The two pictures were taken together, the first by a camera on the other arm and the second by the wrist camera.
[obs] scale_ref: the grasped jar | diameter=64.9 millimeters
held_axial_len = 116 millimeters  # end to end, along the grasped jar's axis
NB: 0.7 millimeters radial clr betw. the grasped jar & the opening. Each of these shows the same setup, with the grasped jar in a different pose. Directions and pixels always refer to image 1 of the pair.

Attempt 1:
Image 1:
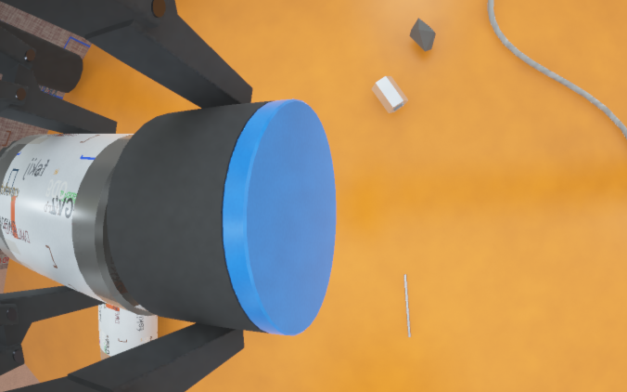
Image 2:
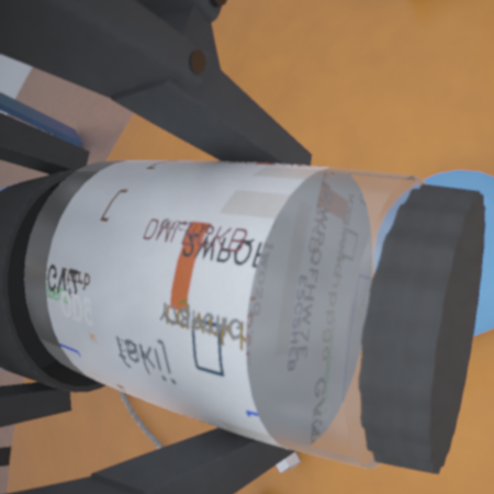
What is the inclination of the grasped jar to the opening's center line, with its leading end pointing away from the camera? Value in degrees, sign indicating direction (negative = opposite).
0
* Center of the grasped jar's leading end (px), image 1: x=164, y=227
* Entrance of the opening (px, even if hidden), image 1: x=179, y=215
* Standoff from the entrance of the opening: 7.4 mm

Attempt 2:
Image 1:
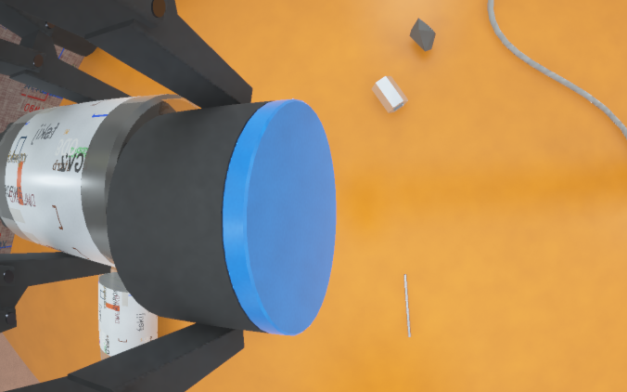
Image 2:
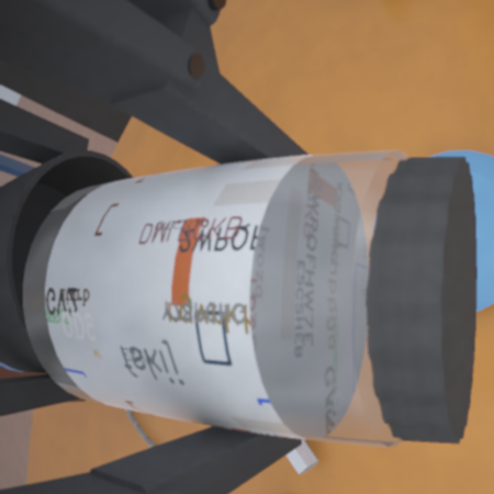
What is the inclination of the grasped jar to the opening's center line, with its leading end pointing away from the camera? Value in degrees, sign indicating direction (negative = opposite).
0
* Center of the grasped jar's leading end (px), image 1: x=174, y=186
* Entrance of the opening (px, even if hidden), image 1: x=179, y=215
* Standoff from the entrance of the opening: 3.7 mm

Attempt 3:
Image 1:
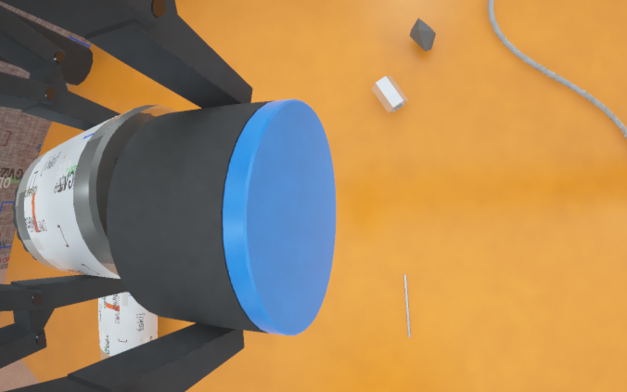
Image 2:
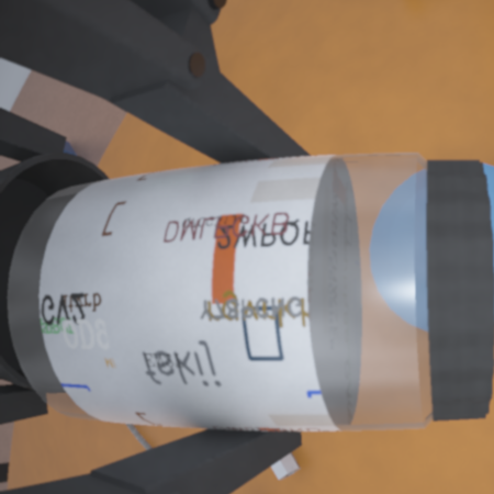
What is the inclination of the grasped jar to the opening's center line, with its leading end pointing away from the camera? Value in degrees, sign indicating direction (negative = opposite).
-11
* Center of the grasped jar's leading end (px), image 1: x=165, y=191
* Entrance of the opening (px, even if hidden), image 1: x=179, y=215
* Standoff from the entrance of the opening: 9.2 mm
